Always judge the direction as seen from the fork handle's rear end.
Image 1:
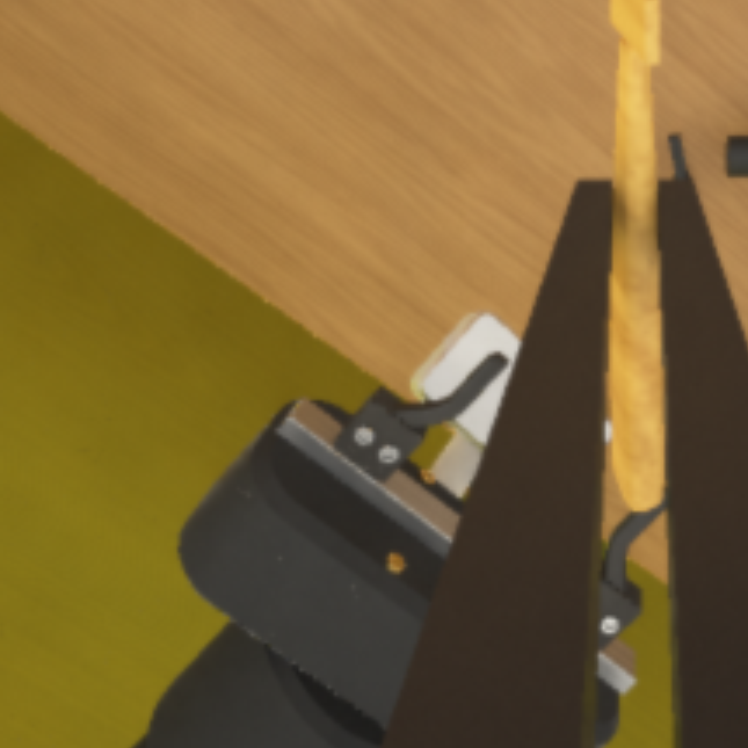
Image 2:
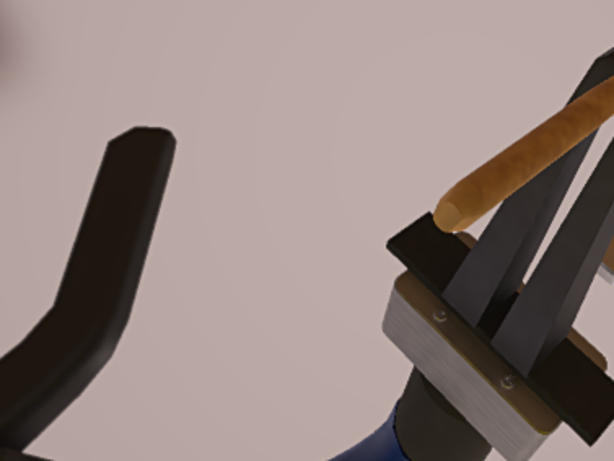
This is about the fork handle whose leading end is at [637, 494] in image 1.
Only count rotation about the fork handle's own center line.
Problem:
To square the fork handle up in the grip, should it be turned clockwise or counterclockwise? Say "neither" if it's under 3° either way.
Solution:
Clockwise
